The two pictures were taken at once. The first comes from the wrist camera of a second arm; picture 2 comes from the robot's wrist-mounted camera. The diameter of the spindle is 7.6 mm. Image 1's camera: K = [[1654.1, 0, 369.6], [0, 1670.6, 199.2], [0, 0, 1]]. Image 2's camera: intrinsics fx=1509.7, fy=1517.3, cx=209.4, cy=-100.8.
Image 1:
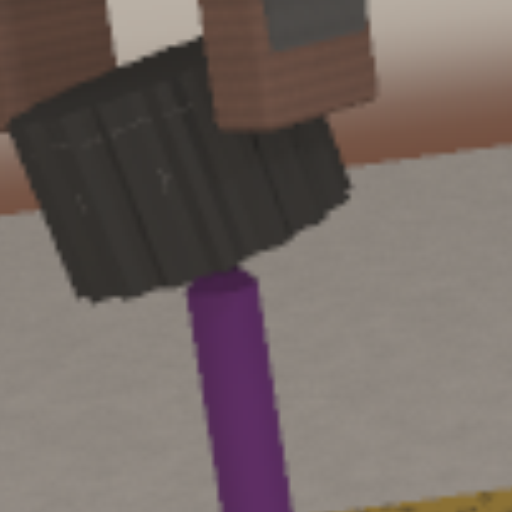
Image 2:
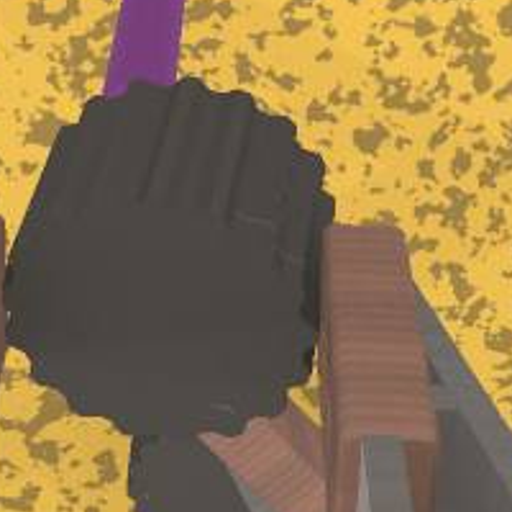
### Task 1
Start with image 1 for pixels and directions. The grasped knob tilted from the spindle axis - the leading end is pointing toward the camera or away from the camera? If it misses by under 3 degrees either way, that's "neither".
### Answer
neither

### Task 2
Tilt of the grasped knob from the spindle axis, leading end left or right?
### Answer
right

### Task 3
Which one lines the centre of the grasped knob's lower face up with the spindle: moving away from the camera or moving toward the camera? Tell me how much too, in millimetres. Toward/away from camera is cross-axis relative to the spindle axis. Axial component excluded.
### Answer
away, 8 mm

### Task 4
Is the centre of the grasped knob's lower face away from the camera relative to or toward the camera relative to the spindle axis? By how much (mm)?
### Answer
toward, 8 mm
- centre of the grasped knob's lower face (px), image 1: (214, 238)
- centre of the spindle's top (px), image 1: (219, 272)
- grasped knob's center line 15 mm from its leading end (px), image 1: (158, 96)
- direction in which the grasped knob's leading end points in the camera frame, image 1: [0.34, 0.92, 0.22]
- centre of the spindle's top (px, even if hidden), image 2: (134, 121)
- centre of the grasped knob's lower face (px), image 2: (189, 196)
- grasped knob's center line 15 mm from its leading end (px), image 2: (160, 304)
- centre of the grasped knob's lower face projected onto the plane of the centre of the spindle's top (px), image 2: (191, 170)
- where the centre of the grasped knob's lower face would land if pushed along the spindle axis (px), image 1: (222, 289)

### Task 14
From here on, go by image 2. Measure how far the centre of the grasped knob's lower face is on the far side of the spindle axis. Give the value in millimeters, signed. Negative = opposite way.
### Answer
5
